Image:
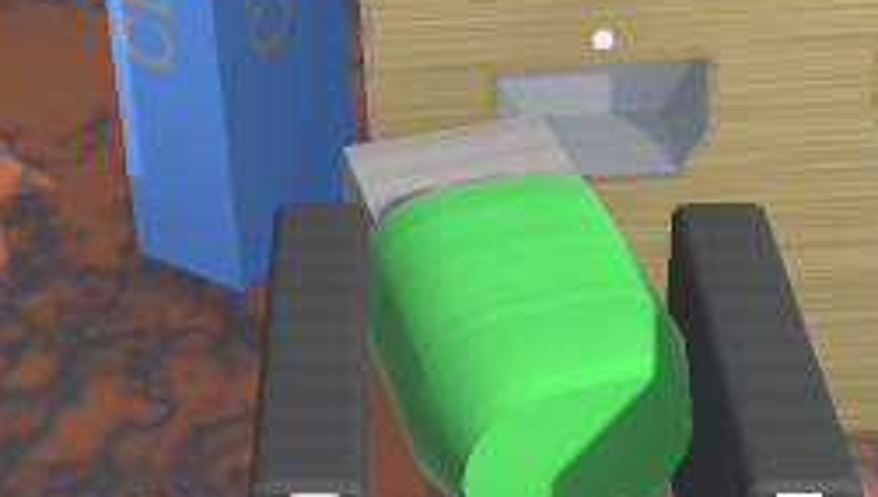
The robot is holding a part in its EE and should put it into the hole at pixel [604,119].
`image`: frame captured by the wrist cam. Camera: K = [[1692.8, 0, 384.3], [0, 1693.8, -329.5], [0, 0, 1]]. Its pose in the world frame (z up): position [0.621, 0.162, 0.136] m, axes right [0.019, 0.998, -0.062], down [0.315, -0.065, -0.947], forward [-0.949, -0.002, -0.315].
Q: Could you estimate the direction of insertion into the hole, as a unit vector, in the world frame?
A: [-1.00, 0.01, 0.00]
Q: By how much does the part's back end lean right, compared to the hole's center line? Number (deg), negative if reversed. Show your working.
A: Tip at (441, 179)
30 mm back along its center line: (558, 412)
If it were straight, that would be at (455, 406)
The difference has a component of 100.6 px right
At about 12.47 px/mm, that's 100.6 / 12.47 = 8.1 mm
Its back end leans asin(8.1 / 30) = 16° that way, so its tip points left
Final answer: 16
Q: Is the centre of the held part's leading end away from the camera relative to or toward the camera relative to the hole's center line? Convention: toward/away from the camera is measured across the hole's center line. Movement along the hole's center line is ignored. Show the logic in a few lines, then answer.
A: Tip at (441, 179), hole at (604, 119)
Gap along the axis ≈ 3.5 mm
Pushed straight in, it lands at (440, 158)
Its miss has a component of 17.6 px away from the camera
Scale that way ≈ 8.78 px/mm
Offset = 17.6 / 8.78 = 2.0 mm
Final answer: Away
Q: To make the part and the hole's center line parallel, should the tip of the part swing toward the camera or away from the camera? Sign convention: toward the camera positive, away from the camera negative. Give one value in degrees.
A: -6
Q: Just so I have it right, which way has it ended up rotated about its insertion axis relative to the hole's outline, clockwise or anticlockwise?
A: Clockwise
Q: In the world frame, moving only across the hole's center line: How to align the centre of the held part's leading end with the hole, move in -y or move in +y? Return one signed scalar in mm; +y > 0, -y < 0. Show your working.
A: Move right ≈ 16.4 mm, along [0.01, 1.00, 0.08]
Move away from the camera ≈ -2.0 mm, along [0.00, 0.08, -1.00]
y: 16.4 × 1.0 + -2.0 × 0.08 = 16.2 mm
Final answer: 16.2
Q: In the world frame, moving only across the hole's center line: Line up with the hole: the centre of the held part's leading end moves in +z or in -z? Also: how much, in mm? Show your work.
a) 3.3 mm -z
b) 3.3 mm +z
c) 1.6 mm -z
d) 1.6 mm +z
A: Move right ≈ 16.4 mm, along [0.01, 1.00, 0.08]
Move away from the camera ≈ -2.0 mm, along [0.00, 0.08, -1.00]
z: 16.4 × 0.08 + -2.0 × -1.0 = 3.3 mm
Final answer: b
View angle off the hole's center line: 34 degrees
